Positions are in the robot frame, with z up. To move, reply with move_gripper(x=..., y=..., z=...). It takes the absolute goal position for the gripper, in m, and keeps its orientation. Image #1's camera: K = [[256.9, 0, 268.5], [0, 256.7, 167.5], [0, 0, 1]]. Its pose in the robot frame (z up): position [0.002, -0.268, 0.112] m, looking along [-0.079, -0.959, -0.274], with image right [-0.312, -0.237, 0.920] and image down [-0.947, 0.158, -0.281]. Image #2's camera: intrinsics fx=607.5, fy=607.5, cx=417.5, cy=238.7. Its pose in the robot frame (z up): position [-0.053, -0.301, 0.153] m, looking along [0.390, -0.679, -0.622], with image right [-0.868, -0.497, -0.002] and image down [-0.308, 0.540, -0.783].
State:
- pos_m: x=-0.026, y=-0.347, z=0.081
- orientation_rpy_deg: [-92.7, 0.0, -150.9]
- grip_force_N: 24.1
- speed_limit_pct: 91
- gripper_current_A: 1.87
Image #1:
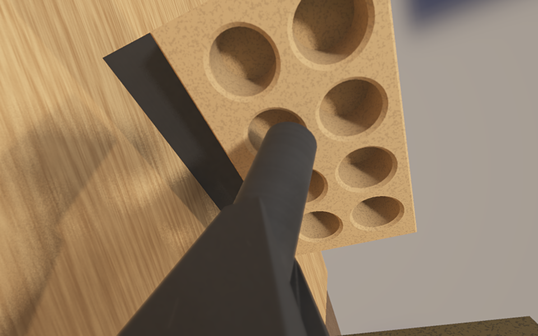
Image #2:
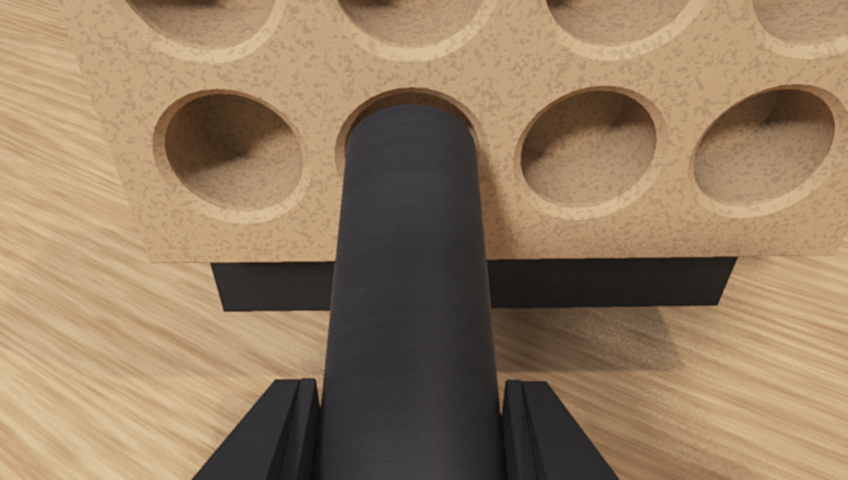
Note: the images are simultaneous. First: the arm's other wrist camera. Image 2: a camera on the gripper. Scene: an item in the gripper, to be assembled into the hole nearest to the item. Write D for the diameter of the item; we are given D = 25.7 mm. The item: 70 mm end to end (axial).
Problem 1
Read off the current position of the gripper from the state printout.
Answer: x=-0.026, y=-0.347, z=0.081
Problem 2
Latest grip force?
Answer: 24.1 N
